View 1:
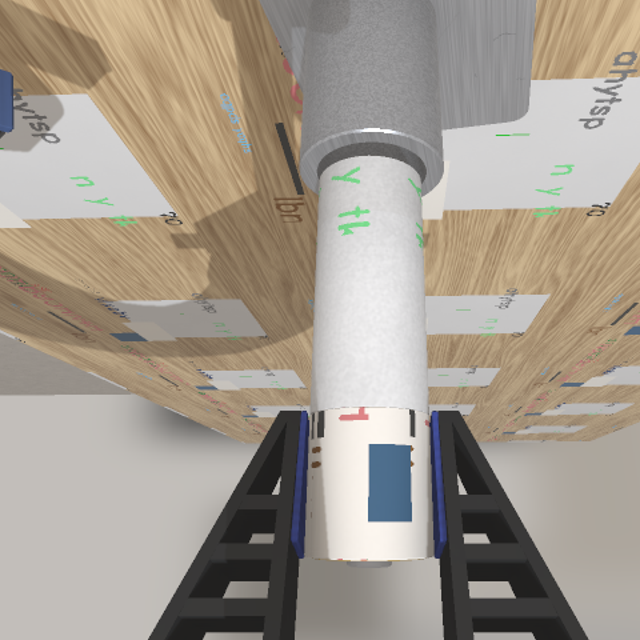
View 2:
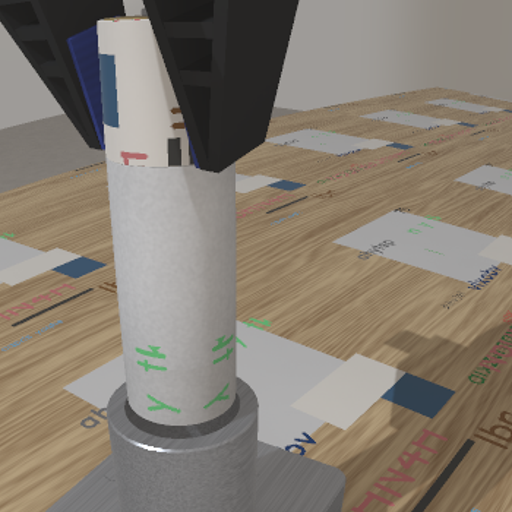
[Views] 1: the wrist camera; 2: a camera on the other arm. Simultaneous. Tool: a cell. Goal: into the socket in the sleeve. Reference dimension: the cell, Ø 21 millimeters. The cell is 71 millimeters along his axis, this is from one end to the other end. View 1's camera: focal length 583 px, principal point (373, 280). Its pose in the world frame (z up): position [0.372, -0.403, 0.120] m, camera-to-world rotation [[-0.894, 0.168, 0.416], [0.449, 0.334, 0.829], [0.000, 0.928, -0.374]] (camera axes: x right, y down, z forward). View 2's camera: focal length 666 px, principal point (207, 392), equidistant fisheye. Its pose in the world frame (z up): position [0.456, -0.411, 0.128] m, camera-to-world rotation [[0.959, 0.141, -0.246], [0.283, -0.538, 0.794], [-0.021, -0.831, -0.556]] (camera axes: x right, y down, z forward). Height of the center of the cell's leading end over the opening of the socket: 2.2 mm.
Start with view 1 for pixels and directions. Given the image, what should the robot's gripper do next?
It's lined up and straight, so guide it straight in.

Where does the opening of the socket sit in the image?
(371, 174)

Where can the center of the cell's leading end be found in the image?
(370, 182)

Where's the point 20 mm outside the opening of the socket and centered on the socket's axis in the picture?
(371, 262)

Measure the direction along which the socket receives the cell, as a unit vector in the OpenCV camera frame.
[0.00, -0.93, 0.37]

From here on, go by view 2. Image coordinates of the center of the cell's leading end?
(181, 395)

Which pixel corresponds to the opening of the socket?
(182, 403)

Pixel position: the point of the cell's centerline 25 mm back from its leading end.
(176, 276)

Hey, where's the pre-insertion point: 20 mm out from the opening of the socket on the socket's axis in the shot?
(177, 312)

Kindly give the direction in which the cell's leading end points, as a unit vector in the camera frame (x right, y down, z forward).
[0.02, 0.83, 0.56]

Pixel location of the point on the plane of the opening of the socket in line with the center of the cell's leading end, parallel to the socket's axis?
(182, 404)

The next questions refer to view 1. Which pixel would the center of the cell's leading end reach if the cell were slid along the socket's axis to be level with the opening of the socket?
(370, 173)
